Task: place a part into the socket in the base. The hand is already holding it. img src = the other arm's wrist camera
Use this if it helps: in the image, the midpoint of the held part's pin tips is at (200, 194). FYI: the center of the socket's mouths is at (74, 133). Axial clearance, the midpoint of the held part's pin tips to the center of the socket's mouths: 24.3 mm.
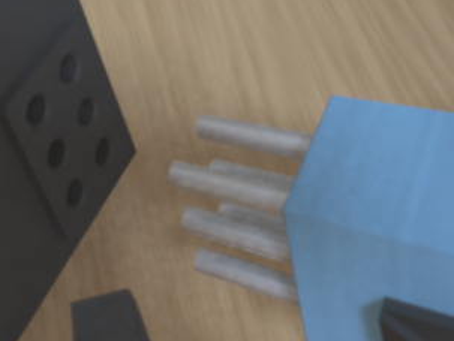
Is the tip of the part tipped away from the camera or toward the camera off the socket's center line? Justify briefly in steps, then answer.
If it were straight, the part would be seen about 67° from end-on
It's seen about 69° from end-on
Its tail end leans 69 - 67 = 2° away from the camera, so its tip points toward the camera
So: Toward
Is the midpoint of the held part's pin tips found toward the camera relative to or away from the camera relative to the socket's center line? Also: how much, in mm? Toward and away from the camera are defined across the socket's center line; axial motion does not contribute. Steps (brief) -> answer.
Tip at (200, 194), socket at (74, 133)
Gap along the axis ≈ 24.3 mm
Pushed straight in, it lands at (90, 164)
Its miss has a component of 23.3 px away from the camera
Scale that way ≈ 2.64 px/mm
Offset = 23.3 / 2.64 = 8.8 mm
So: 8.8 mm away
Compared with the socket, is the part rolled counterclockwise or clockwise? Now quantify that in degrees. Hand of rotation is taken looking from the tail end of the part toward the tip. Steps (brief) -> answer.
Across its tip, its midline runs from (184, 225) to (215, 164)
Matched to the socket, that would run from (184, 226) to (215, 164)
So it's rolled about 1° clockwise
So: 1° clockwise
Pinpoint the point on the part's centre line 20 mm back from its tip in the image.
(315, 224)
